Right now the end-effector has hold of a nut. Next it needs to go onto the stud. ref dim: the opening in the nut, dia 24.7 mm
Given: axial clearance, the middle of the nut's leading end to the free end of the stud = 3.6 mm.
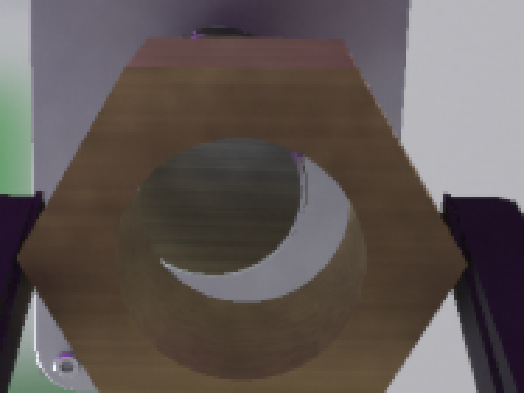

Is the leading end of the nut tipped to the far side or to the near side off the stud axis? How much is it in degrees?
6° to the far side
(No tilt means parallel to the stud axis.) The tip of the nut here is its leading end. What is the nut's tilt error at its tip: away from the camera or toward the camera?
The tip is off by 6° away from the camera.
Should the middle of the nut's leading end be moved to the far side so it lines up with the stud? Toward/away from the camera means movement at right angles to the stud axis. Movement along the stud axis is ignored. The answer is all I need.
Yes
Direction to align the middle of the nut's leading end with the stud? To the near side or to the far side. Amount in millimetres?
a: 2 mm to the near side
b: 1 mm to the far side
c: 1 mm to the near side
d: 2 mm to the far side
b
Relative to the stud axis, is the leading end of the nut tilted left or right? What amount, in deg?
1° right
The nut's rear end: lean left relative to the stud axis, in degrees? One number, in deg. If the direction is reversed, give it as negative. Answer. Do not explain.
1
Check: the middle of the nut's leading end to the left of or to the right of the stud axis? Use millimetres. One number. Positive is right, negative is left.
4
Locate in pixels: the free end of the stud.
x=210, y=192
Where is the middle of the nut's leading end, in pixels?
x=244, y=201
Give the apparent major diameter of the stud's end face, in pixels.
180
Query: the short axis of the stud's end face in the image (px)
168
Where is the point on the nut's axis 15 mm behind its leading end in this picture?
x=241, y=243
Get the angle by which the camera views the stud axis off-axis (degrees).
22
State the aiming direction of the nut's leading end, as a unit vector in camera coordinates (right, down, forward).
[0.04, -0.15, 0.99]
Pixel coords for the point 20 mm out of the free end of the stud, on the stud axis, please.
x=202, y=266
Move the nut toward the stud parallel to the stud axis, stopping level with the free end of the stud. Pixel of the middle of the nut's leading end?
x=244, y=189
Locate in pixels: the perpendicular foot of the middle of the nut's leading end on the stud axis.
x=209, y=204
